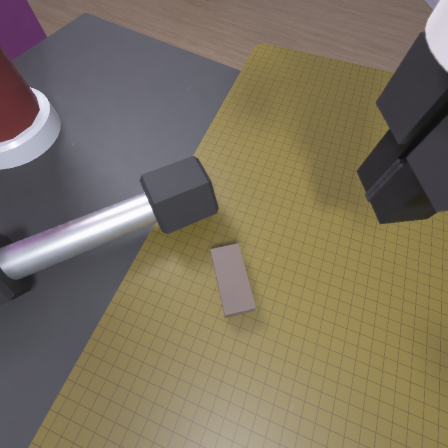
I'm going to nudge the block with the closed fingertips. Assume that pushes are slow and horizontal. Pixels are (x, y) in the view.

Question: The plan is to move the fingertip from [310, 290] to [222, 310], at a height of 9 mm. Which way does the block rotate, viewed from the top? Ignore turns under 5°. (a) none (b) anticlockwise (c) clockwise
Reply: c

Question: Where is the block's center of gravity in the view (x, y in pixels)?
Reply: [231, 279]
